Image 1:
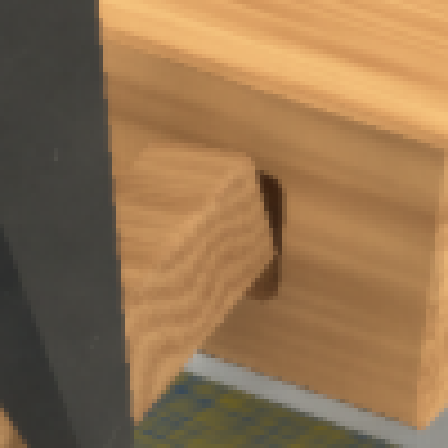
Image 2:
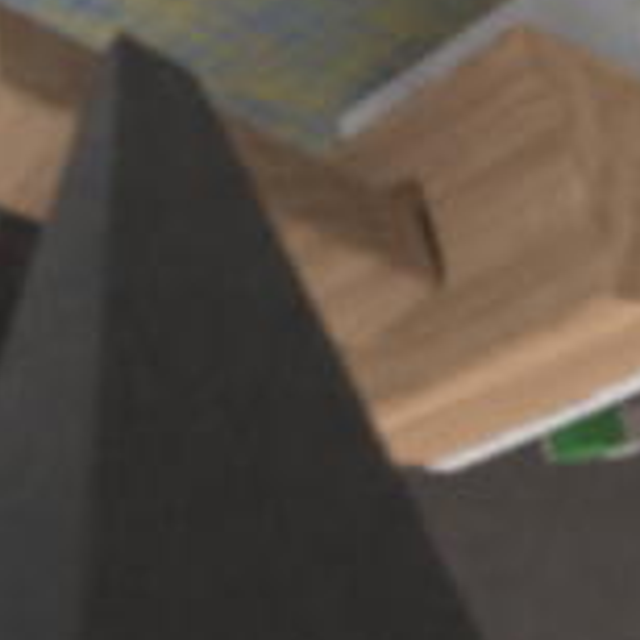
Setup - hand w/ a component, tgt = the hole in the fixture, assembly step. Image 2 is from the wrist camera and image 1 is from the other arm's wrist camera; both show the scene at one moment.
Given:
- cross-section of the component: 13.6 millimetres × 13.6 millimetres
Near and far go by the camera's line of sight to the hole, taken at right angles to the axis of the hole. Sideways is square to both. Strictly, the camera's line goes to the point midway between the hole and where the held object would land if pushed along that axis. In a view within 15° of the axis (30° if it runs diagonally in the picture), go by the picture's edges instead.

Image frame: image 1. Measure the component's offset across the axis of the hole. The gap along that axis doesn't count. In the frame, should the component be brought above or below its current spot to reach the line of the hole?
Below
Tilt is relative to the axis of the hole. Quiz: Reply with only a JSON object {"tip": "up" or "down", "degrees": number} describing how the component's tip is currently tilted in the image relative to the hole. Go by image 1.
{"tip": "up", "degrees": 7}
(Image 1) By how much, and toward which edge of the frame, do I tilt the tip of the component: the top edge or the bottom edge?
7° toward the bottom edge
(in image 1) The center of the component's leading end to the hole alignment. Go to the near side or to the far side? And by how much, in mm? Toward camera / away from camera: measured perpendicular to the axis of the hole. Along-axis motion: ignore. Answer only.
2 mm to the far side
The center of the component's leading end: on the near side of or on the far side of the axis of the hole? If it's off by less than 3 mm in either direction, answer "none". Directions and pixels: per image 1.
none
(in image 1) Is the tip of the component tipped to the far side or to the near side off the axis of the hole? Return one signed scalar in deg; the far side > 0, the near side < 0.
-9
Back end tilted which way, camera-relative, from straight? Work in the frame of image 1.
Away from the camera.
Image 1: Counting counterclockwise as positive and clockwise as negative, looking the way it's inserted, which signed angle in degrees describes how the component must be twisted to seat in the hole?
-12°
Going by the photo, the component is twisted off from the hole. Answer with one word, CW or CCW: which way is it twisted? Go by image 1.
CCW
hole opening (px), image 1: x=219, y=223
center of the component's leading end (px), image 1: x=211, y=201
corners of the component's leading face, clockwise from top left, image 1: x=144, y=138, x=251, y=153, x=277, y=262, x=174, y=246
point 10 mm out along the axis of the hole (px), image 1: x=177, y=259
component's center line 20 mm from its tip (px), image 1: x=121, y=306
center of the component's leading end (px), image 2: x=385, y=276
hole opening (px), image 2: x=386, y=253
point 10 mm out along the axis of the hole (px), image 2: x=330, y=242
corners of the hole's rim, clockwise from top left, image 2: x=327, y=223, x=417, y=168, x=450, y=286, x=354, y=336
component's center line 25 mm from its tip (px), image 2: x=228, y=206
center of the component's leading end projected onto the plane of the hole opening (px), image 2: x=394, y=278
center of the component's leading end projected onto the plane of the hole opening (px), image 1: x=219, y=195
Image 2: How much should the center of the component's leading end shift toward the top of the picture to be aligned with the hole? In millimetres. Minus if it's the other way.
3
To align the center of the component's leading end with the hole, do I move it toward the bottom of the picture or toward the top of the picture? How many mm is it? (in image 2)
3 mm up
